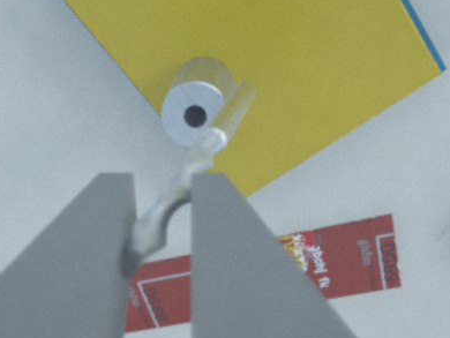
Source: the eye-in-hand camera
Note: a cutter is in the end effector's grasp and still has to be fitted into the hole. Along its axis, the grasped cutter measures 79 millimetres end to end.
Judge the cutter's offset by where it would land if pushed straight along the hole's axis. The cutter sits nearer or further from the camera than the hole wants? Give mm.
Nearer, 9 mm.
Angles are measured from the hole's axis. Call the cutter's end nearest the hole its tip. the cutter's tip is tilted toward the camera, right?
yes
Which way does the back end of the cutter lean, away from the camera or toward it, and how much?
Away from the camera, 2 degrees.
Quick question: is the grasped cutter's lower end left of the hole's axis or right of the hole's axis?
right
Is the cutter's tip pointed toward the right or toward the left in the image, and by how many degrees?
Toward the right, 10°
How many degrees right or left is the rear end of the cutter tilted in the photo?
10° left.
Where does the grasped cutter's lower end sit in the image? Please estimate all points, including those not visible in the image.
[245, 90]
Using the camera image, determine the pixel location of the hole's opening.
[195, 116]
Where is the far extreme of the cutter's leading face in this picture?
[244, 99]
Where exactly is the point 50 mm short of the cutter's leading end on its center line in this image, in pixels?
[192, 171]
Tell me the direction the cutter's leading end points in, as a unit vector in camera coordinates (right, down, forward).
[0.28, -0.51, 0.81]
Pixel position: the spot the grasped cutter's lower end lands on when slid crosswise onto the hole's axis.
[195, 117]
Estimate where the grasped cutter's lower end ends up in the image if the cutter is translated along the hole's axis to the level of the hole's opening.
[245, 90]
